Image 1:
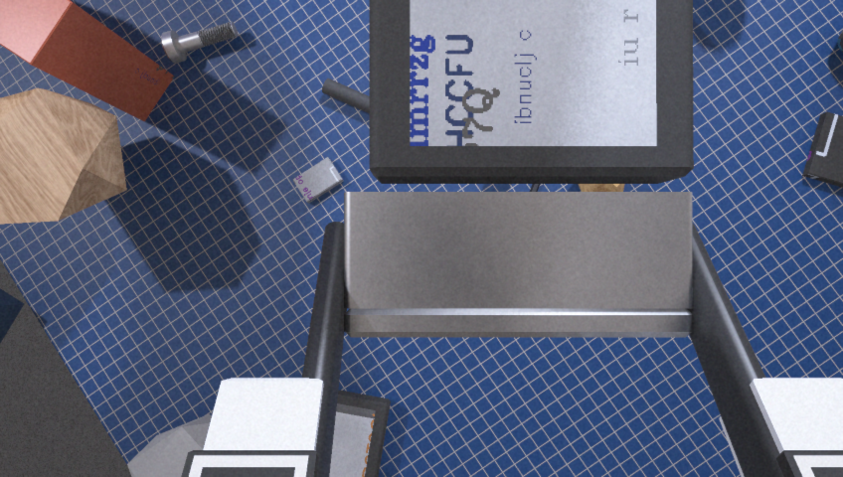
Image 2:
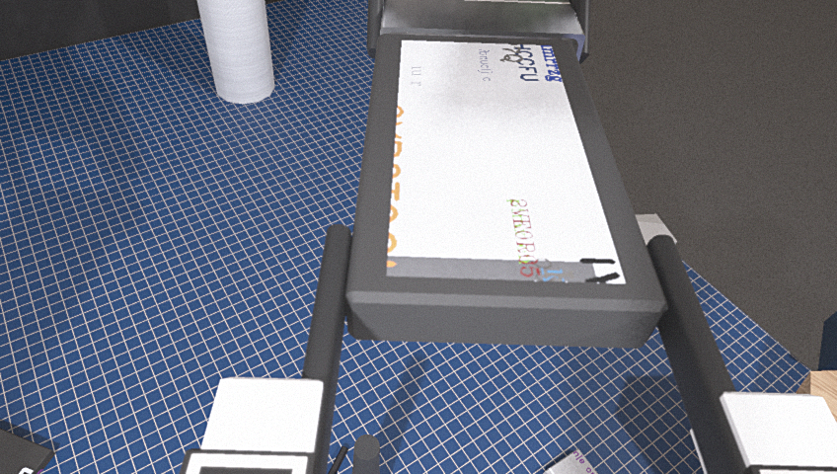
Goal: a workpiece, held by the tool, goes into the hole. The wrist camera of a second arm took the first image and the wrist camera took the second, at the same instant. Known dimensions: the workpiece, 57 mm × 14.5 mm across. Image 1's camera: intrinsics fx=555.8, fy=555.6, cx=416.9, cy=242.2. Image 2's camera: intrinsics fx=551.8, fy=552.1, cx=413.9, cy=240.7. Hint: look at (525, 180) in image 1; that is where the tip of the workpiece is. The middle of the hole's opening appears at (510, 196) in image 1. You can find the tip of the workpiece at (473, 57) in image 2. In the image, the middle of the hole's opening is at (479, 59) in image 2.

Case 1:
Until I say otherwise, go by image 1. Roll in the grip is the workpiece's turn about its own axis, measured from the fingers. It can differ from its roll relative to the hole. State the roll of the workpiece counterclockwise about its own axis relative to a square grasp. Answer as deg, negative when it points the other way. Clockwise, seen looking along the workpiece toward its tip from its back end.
0

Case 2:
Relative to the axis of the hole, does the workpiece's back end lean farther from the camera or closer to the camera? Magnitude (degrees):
0°

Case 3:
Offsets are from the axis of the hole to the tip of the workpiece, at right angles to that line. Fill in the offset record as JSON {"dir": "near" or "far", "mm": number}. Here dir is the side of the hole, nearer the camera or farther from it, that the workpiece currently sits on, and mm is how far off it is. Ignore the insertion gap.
{"dir": "near", "mm": 1.5}

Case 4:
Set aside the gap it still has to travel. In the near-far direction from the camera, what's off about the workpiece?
It's too near the camera.

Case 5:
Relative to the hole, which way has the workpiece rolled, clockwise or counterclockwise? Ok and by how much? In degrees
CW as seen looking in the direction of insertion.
0°
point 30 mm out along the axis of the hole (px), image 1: (510, 38)
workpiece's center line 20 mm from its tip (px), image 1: (525, 72)
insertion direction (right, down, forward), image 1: [0.00, 1.00, -0.01]
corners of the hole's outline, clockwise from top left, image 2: (384, 31), (580, 38), (568, 84), (385, 78)
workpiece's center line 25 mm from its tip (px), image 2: (478, 104)
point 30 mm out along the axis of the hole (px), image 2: (486, 115)
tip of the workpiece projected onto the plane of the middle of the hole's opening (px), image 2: (472, 53)
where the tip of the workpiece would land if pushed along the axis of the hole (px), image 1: (525, 195)
